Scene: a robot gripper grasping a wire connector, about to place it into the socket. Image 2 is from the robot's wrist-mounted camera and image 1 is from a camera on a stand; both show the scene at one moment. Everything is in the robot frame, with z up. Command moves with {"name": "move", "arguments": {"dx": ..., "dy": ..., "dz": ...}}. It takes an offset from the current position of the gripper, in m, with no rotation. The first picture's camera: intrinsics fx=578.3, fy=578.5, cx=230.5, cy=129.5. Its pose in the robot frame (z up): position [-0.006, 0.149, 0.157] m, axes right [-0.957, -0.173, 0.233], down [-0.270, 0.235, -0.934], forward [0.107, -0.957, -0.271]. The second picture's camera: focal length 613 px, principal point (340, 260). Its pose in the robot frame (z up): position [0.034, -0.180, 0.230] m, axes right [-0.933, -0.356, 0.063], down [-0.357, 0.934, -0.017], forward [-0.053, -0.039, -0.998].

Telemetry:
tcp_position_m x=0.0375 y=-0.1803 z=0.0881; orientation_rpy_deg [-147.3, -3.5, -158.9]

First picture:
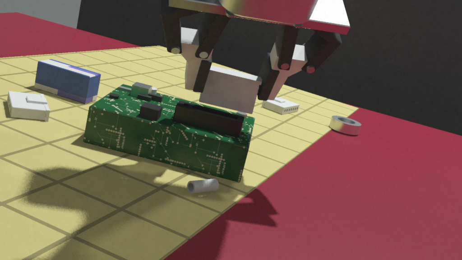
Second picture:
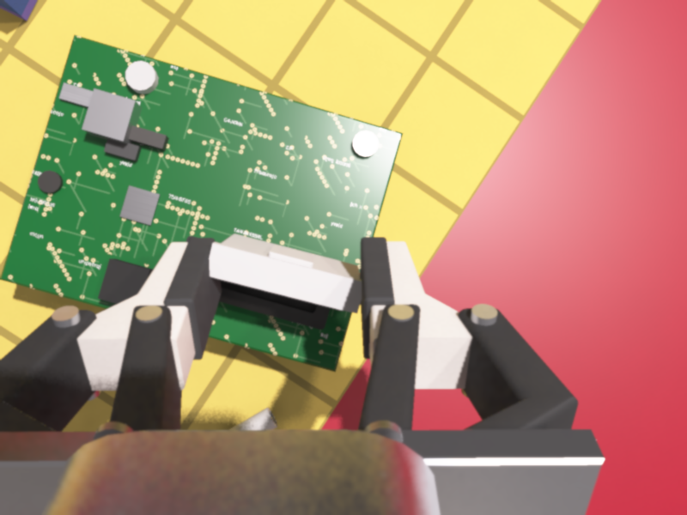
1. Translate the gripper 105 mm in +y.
{"name": "move", "arguments": {"dx": 0.0000, "dy": 0.1050, "dz": 0.0000}}
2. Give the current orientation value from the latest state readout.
[-147.3, -3.5, -158.9]
